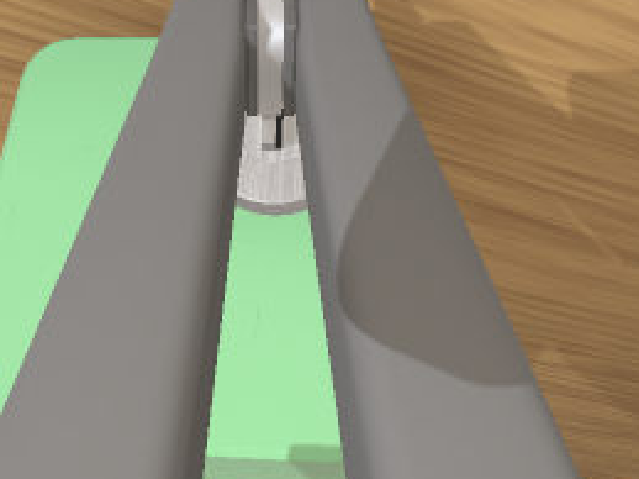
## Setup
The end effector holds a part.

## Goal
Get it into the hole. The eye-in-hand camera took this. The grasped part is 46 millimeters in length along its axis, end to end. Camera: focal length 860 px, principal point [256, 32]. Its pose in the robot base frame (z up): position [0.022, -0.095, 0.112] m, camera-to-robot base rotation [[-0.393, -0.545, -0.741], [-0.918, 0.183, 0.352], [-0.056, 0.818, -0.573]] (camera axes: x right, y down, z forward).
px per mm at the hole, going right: 5.4
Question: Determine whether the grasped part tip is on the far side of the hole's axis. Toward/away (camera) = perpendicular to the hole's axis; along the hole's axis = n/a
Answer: no
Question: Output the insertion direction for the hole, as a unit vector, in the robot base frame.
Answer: [-0.95, 0.32, 0.00]
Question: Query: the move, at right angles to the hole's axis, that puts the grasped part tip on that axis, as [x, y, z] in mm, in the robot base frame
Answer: [-0.3, -1.0, -4.1]
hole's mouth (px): [275, 128]
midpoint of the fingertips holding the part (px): [269, 16]
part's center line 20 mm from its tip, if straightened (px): [259, 86]
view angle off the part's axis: 28°
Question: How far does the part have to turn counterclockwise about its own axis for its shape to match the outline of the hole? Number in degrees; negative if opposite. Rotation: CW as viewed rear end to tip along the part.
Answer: -3
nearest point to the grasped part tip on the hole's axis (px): [275, 124]
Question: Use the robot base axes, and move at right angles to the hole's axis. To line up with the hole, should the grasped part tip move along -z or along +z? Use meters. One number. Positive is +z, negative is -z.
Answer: -0.0041
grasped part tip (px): [268, 144]
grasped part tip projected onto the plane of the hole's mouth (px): [268, 148]
